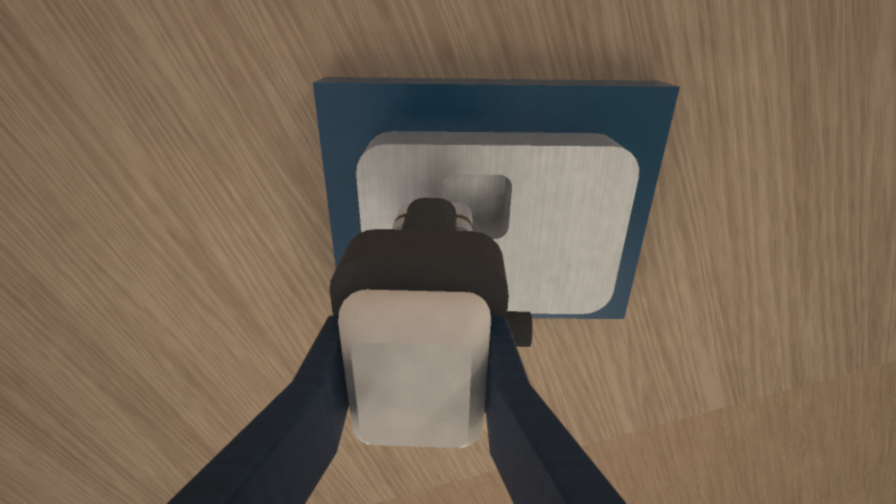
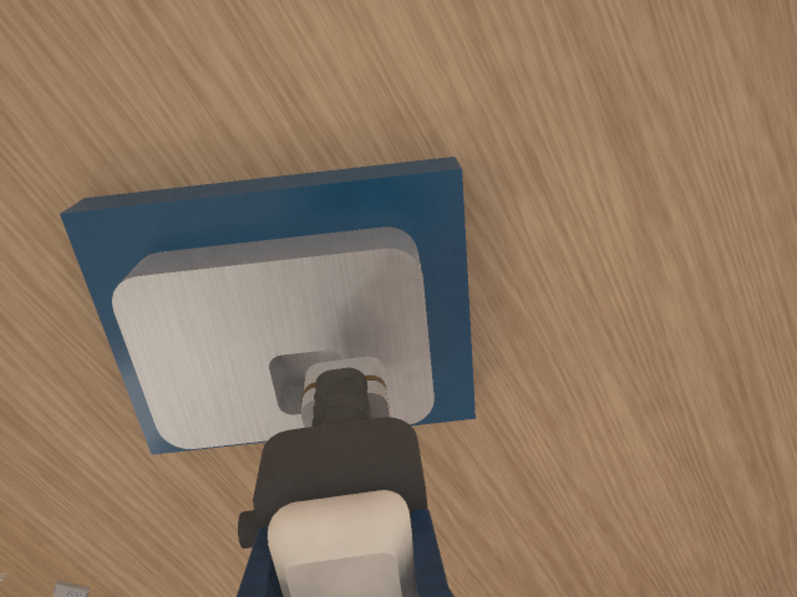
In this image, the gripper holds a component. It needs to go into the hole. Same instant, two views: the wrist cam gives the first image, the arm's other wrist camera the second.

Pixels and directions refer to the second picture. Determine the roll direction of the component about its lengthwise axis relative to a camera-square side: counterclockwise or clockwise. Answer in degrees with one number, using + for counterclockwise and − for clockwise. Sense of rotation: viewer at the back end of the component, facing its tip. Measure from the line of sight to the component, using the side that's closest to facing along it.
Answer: 8
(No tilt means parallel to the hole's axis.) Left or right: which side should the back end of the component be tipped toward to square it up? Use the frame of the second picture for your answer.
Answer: Left
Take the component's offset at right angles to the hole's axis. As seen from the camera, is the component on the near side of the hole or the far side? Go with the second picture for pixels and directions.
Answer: near
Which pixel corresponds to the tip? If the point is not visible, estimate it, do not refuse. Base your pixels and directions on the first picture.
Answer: [435, 234]
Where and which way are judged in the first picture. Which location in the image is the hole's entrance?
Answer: [476, 207]
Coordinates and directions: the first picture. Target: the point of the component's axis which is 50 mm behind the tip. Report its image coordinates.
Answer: [423, 318]
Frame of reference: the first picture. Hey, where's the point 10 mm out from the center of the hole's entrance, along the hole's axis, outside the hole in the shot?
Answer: [477, 218]
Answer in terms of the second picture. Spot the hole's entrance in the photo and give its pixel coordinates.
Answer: [309, 383]
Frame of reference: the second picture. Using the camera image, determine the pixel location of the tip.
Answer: [348, 390]
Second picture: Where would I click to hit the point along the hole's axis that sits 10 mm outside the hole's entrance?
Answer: [306, 400]
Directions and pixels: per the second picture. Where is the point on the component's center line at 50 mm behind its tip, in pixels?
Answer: [348, 505]
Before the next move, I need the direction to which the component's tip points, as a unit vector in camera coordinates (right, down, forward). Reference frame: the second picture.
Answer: [-0.08, -0.44, 0.90]
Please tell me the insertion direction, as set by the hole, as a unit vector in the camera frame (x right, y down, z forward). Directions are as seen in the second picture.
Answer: [-0.05, -0.44, 0.90]
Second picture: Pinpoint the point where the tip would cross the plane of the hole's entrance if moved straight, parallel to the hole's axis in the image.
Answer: [349, 367]
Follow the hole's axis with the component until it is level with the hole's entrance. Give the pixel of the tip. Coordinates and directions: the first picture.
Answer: [435, 219]
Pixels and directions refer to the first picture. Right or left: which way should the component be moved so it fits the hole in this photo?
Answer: right
